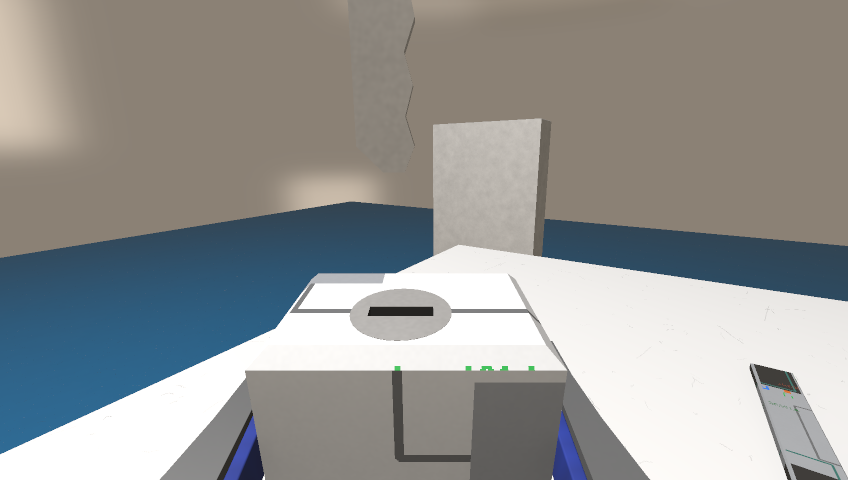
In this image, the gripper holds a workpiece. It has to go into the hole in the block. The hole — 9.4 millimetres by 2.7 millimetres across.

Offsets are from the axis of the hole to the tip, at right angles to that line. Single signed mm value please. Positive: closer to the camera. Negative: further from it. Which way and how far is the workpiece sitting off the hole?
2
